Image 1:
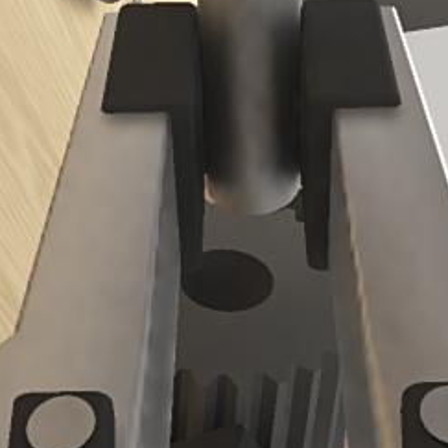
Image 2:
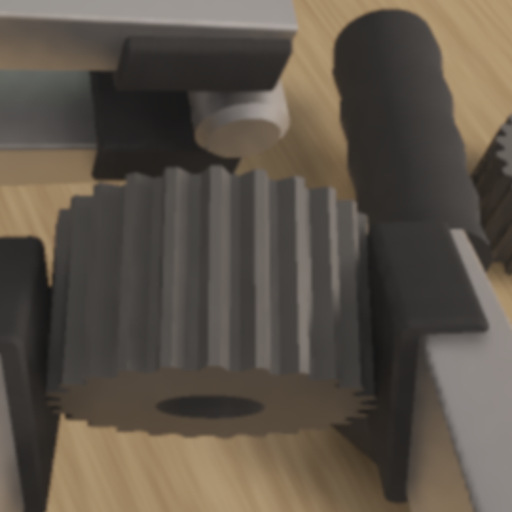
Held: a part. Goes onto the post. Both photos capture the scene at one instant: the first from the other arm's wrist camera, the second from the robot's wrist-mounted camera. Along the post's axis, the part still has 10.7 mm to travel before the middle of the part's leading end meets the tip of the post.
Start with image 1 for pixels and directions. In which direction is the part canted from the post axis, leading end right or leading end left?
right
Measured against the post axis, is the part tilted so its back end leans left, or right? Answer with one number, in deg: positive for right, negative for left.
-6
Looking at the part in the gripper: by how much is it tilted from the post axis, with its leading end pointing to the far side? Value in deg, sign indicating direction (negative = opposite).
8
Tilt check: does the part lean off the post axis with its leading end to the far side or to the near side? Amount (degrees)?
far side, 8 deg
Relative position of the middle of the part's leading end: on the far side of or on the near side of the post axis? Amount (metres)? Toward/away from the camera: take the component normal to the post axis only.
near side, 0.0047 m
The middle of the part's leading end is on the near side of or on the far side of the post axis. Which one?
near side
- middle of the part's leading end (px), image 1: [226, 279]
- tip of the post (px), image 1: [253, 189]
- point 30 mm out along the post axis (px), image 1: [256, 350]
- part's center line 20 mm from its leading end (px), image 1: [215, 398]
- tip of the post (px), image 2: [244, 138]
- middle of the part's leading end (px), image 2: [212, 231]
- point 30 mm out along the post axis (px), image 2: [287, 373]
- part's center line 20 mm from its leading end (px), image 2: [210, 398]
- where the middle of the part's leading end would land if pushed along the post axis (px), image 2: [199, 154]
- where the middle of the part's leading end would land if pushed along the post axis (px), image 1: [223, 217]
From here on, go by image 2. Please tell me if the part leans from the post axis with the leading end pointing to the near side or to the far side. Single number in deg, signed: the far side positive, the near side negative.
-3
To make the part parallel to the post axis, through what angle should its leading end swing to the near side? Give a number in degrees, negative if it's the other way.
-3
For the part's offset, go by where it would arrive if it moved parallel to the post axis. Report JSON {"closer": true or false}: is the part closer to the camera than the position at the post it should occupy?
{"closer": false}
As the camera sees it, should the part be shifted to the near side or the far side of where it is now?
the near side
